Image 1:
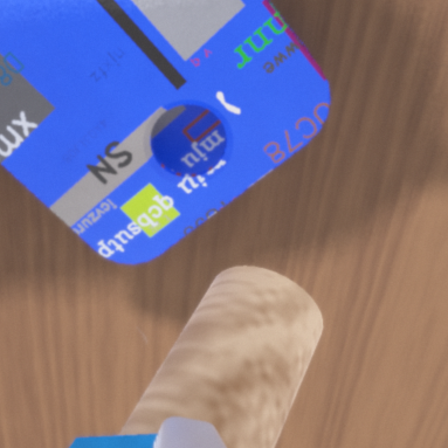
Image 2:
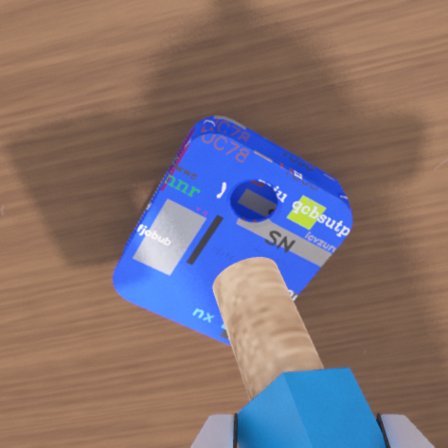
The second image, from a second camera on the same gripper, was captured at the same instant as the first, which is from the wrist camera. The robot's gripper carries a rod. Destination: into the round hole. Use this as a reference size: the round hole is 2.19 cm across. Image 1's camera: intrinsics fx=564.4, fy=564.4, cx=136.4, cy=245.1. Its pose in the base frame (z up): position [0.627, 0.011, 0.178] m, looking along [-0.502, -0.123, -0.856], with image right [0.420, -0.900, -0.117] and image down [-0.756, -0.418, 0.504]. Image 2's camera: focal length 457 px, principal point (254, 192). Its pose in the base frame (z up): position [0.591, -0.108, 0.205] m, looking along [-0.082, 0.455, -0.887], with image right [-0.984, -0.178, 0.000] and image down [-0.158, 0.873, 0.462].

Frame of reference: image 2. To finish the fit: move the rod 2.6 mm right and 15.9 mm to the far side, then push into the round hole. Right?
Not yet. Tilt the rod's back end 20° left and 19° to the near side, pivoting on its tip. Then make that move, and slide it straight in.
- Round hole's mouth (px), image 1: (187, 144)
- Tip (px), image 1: (264, 309)
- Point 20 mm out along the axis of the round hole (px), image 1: (184, 171)
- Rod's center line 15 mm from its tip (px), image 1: (229, 377)
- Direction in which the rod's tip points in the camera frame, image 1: [0.49, -0.63, 0.60]
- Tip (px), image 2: (245, 278)
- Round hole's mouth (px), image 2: (254, 204)
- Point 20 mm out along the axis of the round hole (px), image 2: (253, 227)
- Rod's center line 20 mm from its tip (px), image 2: (269, 340)
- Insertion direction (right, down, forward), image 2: [0.00, -0.46, 0.89]
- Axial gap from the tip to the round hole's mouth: 73.9 mm
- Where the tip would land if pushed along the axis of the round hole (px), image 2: (248, 172)
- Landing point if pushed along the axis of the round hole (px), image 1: (244, 152)
